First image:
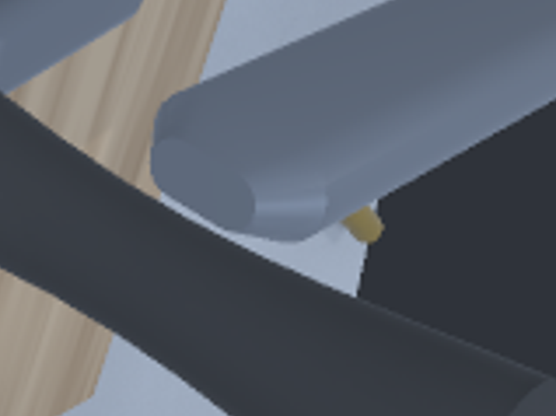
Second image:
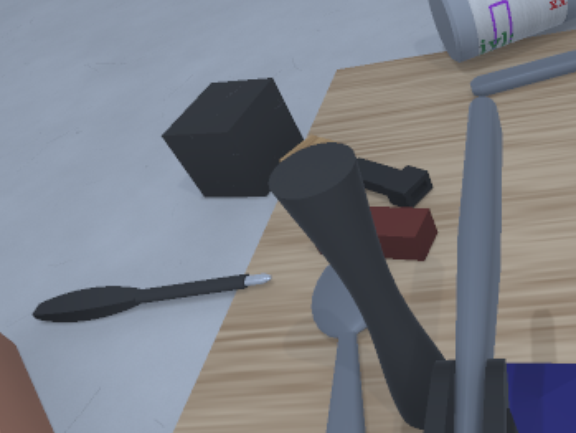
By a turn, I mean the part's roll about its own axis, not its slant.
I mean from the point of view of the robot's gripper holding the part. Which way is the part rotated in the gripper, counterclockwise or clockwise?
counterclockwise
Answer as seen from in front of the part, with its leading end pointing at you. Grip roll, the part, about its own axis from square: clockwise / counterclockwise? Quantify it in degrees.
clockwise, 7°
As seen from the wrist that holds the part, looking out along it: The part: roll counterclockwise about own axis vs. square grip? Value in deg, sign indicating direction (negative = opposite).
7
